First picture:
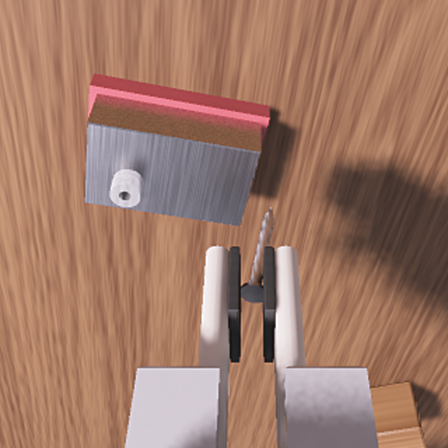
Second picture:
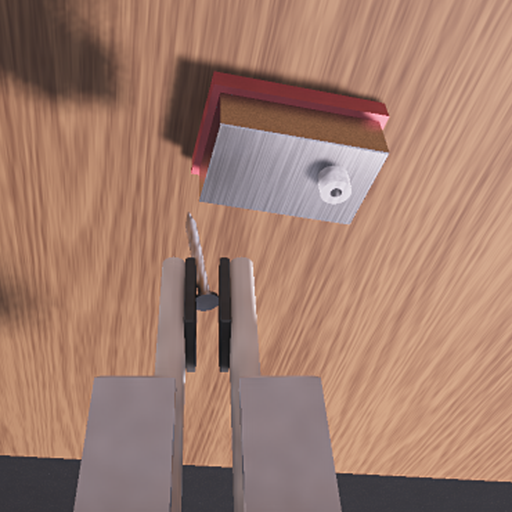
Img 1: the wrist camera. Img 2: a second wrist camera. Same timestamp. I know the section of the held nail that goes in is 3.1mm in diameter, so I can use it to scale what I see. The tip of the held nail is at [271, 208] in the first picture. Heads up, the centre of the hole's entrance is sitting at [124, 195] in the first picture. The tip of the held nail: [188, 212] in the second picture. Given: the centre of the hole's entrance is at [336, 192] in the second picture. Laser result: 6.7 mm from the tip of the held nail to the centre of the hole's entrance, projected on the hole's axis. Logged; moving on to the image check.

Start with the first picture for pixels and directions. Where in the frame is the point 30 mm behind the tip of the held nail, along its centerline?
[254, 288]
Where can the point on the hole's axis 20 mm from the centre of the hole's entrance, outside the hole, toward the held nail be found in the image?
[113, 244]
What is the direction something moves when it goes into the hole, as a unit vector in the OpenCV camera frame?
[0.00, -0.67, 0.74]
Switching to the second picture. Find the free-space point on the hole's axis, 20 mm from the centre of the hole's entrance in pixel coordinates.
[347, 244]
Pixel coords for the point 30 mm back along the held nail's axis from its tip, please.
[204, 297]
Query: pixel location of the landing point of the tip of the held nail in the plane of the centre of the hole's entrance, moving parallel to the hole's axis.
[188, 196]
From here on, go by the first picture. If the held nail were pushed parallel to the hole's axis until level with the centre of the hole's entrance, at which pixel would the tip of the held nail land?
[270, 192]
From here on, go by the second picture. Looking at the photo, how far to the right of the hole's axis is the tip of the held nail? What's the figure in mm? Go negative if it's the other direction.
-42.2
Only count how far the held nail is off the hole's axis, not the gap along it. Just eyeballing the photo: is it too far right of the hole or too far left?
It's too far left.
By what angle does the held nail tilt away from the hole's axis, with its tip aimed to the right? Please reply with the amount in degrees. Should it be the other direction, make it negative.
-9
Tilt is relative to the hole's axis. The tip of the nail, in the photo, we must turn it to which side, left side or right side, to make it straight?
right
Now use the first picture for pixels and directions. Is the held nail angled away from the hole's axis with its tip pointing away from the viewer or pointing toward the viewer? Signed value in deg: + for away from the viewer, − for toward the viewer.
-1
